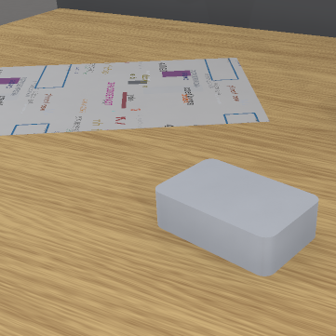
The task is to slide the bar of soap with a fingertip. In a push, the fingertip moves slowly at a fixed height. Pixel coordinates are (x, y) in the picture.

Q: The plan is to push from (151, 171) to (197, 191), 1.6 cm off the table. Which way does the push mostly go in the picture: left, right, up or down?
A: right

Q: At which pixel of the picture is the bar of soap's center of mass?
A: (235, 211)

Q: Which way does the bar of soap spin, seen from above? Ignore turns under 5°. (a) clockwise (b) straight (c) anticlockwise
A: b
